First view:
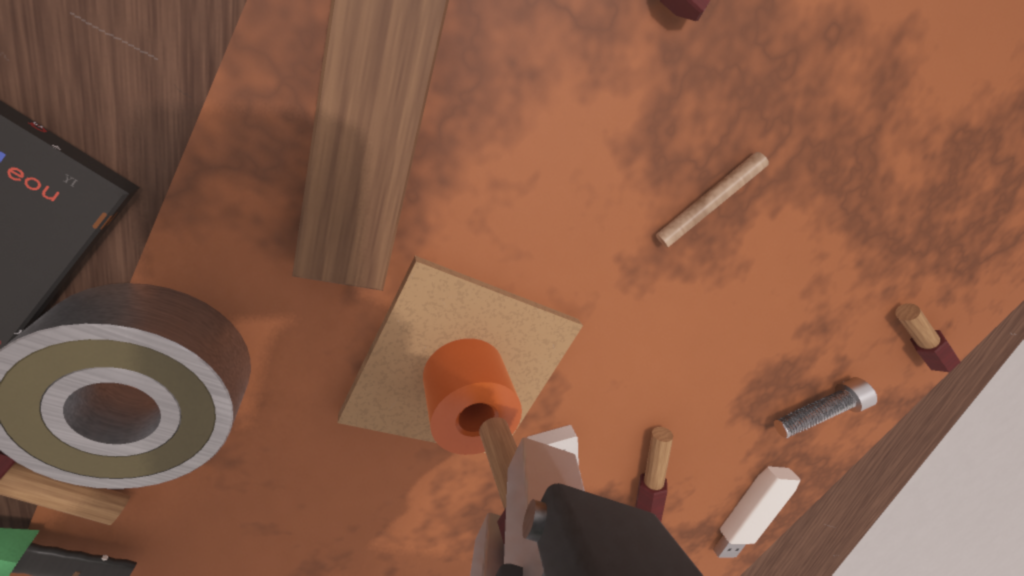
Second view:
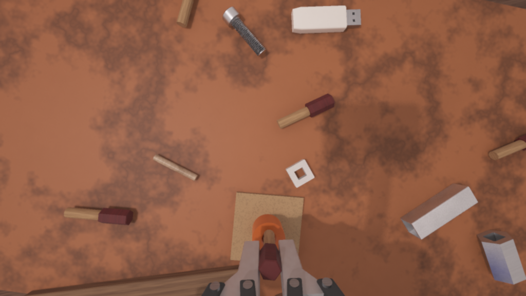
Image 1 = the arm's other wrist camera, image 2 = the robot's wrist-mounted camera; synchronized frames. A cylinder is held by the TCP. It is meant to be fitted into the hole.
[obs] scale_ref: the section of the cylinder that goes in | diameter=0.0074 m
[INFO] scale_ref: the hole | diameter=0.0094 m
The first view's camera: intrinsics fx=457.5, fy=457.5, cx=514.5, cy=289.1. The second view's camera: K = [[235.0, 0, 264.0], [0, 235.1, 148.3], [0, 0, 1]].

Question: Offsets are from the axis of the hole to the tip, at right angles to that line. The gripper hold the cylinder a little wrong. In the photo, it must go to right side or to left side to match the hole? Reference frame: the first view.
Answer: Left side
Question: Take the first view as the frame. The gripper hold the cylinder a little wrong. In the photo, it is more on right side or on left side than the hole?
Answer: Right side
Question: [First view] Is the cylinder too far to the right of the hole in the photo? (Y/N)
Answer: Y
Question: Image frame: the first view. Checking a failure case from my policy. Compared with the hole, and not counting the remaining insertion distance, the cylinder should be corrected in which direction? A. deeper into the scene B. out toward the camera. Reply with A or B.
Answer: B
